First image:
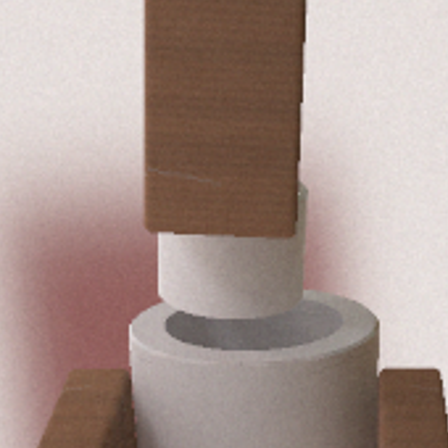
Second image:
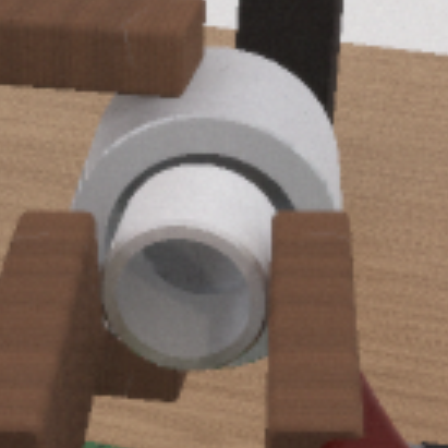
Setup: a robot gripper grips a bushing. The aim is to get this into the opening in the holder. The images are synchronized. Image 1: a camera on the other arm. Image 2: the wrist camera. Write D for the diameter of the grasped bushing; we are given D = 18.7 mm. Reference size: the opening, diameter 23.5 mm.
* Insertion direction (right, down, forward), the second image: [0.03, -0.45, 0.89]
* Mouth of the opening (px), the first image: (254, 321)
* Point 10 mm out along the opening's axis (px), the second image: (199, 283)
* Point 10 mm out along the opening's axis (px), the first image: (251, 246)
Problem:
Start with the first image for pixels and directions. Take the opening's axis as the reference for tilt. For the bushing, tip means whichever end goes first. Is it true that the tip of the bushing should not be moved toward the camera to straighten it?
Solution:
No
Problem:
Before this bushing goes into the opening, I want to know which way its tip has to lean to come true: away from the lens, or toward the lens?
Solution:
Toward the lens
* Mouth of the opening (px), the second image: (204, 247)
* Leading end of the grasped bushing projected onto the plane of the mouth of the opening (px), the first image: (232, 322)
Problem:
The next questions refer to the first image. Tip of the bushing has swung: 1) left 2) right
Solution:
1
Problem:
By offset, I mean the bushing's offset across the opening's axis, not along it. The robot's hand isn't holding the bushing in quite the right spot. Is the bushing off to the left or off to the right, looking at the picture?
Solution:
It's off to the left.
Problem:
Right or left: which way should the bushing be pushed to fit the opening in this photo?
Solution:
It should be pushed to the right.
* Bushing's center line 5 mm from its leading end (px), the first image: (231, 254)
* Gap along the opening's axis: 4 mm
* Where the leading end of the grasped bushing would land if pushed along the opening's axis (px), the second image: (203, 225)
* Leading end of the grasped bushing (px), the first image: (231, 291)
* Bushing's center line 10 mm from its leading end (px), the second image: (189, 280)
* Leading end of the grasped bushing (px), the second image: (201, 239)
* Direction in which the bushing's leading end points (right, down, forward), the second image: [0.12, -0.50, 0.86]
